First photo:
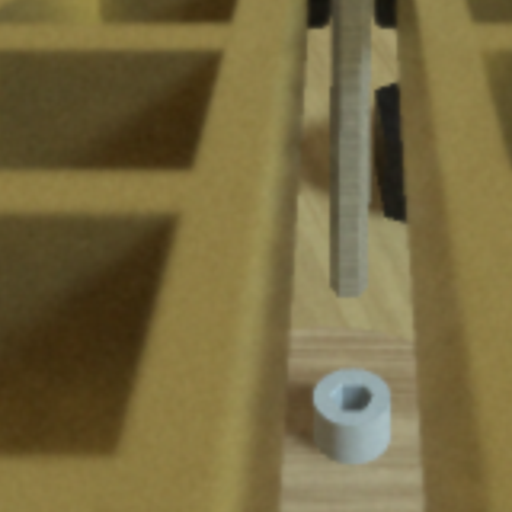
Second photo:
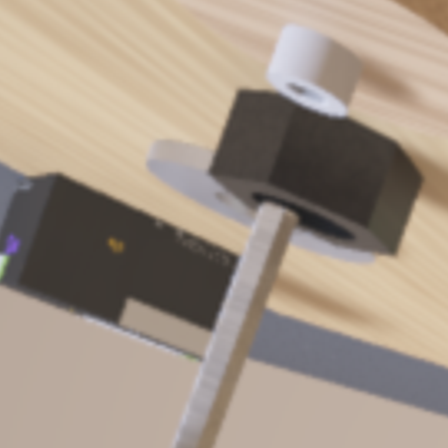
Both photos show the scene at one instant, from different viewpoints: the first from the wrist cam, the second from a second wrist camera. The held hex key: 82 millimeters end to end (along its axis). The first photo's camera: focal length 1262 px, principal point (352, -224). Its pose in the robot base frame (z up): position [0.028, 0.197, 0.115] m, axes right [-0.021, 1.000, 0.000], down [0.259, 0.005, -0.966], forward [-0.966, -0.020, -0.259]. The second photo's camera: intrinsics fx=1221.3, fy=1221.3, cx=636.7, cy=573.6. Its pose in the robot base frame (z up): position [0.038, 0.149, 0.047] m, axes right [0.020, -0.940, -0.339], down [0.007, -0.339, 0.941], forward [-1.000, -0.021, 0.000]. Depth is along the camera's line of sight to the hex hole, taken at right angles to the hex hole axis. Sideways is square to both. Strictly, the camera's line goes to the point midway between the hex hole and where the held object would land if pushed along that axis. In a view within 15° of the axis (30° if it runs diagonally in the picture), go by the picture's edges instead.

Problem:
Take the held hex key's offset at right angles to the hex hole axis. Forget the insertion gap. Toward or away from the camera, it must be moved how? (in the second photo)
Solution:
Toward the camera
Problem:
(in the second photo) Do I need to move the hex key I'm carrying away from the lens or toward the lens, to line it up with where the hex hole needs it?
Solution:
I need to move it toward the lens.
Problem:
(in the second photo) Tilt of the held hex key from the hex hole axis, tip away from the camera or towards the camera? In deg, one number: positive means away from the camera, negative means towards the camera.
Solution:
-0.2
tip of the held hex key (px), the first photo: (348, 288)
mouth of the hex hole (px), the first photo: (351, 396)
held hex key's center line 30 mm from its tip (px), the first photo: (350, 40)
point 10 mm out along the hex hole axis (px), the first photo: (351, 318)
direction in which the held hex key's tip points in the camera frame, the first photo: [-0.01, 0.97, 0.26]
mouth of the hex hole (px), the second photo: (307, 94)
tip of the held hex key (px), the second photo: (280, 210)
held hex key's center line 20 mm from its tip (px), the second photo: (214, 388)
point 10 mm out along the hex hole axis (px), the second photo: (274, 185)
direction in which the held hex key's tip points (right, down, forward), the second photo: [0.35, -0.94, 0.00]
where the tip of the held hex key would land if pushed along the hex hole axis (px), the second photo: (317, 106)
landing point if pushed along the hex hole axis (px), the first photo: (348, 378)
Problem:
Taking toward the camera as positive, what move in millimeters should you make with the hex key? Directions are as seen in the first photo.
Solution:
3 mm
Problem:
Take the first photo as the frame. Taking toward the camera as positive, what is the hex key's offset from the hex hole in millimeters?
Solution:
-3 mm
